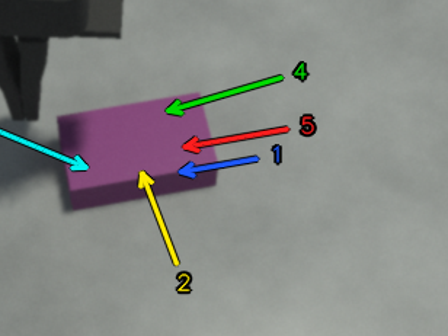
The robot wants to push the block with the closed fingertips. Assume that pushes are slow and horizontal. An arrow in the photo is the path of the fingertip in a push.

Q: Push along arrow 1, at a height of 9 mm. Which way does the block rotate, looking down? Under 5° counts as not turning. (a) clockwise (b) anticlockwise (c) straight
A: a
